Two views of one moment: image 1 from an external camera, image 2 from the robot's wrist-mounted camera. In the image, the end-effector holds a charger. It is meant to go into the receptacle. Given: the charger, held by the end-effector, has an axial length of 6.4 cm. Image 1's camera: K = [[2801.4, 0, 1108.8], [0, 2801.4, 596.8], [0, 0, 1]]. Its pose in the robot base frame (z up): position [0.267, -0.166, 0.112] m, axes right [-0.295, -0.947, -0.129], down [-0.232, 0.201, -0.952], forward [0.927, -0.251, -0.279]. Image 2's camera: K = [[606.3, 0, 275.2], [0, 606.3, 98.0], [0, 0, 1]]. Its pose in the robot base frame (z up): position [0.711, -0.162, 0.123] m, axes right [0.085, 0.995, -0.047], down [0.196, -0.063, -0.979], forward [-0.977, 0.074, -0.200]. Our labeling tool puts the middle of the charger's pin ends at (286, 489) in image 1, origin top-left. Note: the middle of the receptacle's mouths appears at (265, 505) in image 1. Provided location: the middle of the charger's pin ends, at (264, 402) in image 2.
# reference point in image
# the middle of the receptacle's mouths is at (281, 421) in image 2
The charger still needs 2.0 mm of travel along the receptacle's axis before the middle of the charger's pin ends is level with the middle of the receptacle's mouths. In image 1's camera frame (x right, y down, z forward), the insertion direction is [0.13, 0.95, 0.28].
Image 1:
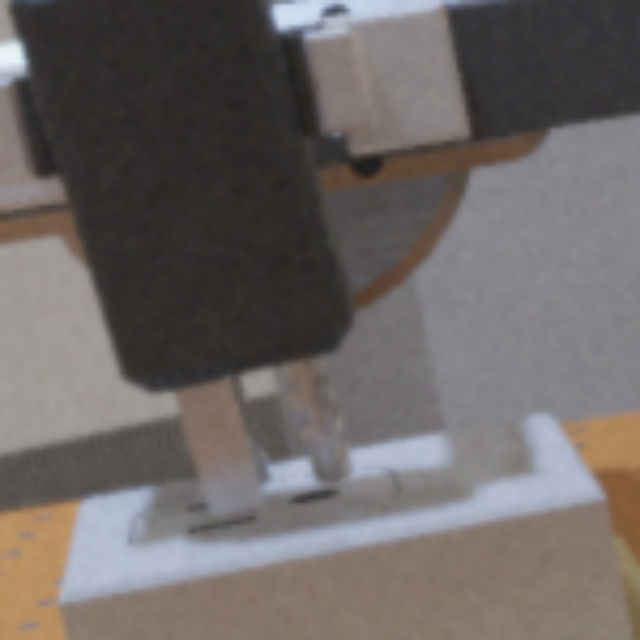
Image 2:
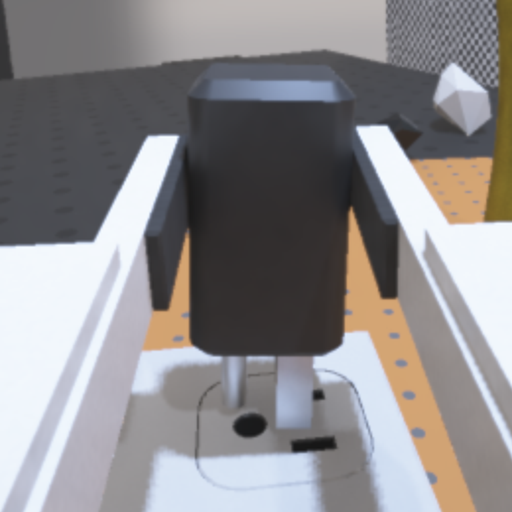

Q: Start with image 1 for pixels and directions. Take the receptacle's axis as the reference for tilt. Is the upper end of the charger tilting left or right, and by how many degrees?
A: Left, 4 degrees
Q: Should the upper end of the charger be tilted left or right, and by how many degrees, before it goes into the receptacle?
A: Right, 4 degrees
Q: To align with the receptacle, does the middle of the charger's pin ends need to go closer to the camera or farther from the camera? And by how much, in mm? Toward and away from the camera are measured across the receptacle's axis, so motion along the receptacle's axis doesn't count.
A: farther, 3.1 mm
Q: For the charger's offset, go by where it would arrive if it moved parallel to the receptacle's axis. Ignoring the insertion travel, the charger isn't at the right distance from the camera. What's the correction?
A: Move it farther from the camera.
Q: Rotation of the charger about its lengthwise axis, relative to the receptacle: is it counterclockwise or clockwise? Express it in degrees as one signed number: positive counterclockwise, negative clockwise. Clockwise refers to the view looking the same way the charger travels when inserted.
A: -3
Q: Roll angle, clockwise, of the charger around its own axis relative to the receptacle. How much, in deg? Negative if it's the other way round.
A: 3
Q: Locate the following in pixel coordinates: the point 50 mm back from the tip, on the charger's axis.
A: (163, 75)
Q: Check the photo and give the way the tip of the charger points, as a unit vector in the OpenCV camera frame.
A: [0.19, 0.94, 0.29]
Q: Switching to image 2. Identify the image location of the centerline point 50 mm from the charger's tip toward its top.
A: (269, 149)
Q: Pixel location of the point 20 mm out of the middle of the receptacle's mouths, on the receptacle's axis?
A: (276, 324)
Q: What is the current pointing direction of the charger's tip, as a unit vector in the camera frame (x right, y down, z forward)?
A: [-0.02, 0.98, 0.19]
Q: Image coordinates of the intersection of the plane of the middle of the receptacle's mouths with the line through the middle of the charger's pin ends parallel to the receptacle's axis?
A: (265, 411)
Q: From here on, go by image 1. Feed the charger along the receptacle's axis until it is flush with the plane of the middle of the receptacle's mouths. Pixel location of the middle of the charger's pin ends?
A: (289, 506)
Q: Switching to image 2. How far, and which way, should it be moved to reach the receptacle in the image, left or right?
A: 2.9 mm right
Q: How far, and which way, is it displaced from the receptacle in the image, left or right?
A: 2.9 mm left
